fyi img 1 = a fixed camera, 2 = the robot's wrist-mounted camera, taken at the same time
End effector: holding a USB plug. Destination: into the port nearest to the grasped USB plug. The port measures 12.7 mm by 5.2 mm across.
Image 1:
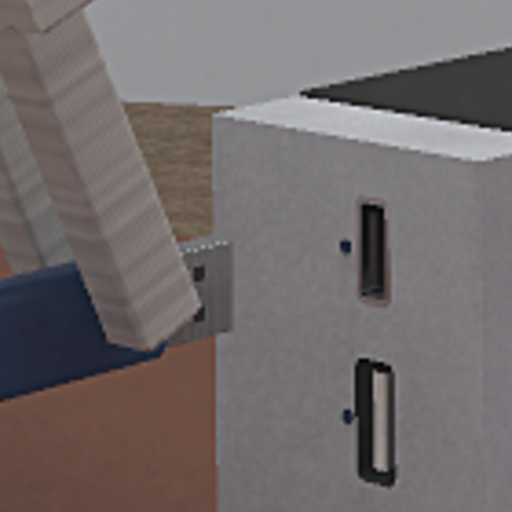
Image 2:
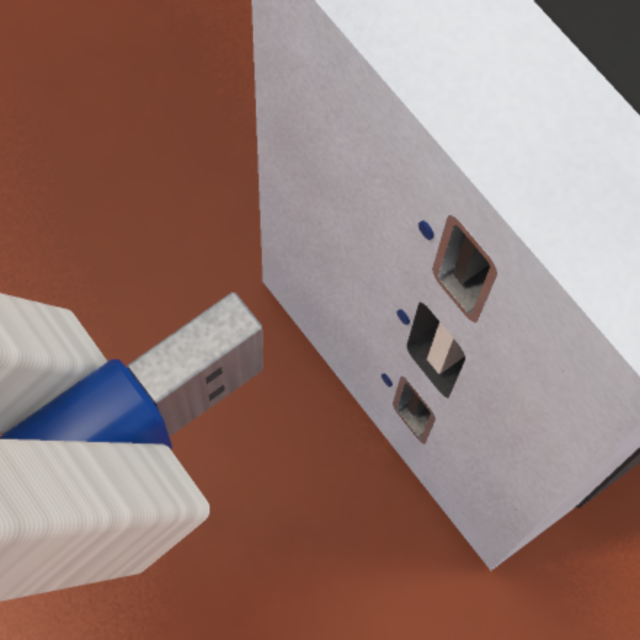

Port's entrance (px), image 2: [463, 271]
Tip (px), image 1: [222, 282]
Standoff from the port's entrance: 19 mm
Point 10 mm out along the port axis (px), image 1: [315, 266]
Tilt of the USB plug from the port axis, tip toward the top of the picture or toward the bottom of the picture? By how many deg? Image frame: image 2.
Up, 1 degree
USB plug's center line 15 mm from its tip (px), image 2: [119, 423]
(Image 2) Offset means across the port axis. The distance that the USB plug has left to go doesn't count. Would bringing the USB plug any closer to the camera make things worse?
No
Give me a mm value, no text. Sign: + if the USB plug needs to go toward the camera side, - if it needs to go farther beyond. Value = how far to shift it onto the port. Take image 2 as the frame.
3
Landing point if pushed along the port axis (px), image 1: [336, 253]
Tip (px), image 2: [250, 331]
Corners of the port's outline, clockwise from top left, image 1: [359, 201], [385, 206], [386, 301], [360, 296]
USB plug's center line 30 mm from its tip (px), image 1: [34, 331]
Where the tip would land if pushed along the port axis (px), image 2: [413, 219]
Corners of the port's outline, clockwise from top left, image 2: [455, 221], [491, 264], [470, 316], [438, 277]
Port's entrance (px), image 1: [372, 251]
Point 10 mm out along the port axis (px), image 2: [379, 330]
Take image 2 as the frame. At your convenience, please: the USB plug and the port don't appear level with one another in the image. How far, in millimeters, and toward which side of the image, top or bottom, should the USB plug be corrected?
Toward the bottom, 7 mm
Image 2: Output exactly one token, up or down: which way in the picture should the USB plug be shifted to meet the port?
down
